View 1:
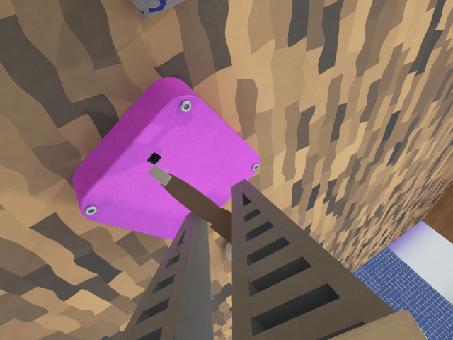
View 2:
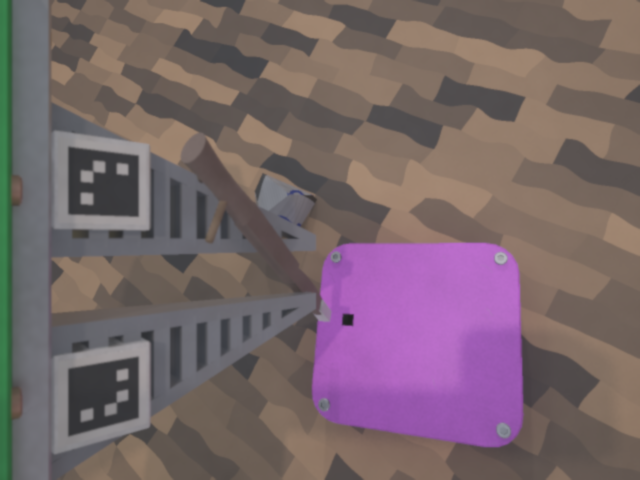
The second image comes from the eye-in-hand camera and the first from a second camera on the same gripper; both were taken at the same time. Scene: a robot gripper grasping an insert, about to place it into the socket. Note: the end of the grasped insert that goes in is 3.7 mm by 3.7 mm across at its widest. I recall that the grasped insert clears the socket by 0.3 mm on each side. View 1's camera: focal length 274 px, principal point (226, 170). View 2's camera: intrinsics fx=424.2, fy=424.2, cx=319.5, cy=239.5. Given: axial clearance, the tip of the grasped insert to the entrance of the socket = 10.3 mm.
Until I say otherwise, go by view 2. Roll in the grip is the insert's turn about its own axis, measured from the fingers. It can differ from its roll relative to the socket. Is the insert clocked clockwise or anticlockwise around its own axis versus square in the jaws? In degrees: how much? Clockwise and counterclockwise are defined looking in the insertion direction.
clockwise, 1°

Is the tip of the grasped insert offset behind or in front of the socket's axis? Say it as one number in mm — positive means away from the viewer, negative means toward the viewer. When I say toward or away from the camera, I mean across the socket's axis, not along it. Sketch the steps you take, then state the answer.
View 2: leading end at (325, 316), socket at (347, 319)
View 1: leading end at (155, 170), socket at (154, 158)
Let g be the gap along the axis, d the offset away from view 2's camera, and s the offset downward in view 2
s ≈ 1.0 mm
In view 2 it looks 7.5 mm out along the axis: 0.31 g + 0.95 d - 0.01 s = 7.5
In view 1 it looks 3.7 mm out along the axis: 0.67 g - 0.73 d + 0.15 s = 3.7
Solving: g = 10.3 mm, d = 4.6 mm
So: +4.6

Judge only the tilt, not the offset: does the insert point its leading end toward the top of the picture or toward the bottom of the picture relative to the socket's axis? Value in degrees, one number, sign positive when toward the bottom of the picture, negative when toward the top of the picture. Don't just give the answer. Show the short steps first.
Leading end at (325, 316)
50 mm back along its center line: (266, 241)
If it were straight, that would be at (252, 295)
The difference has a component of 56.7 px toward the top of the picture
At about 4.2 px/mm, that's 56.7 / 4.2 = 13.5 mm
Its tail end leans asin(13.5 / 50) = 16° that way, so its leading end points toward the bottom of the picture
So: +16
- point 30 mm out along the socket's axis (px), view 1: (188, 214)
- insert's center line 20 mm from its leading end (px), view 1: (190, 197)
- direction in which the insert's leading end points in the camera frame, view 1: [-0.69, -0.39, 0.61]
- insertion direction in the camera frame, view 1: [-0.51, -0.60, 0.61]
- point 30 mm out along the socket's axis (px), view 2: (317, 310)
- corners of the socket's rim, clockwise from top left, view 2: (342, 313), (353, 314), (353, 326), (341, 325)
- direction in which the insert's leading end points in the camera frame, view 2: [0.30, 0.51, 0.80]
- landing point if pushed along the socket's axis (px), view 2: (335, 319)
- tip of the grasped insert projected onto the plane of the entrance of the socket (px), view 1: (145, 153)
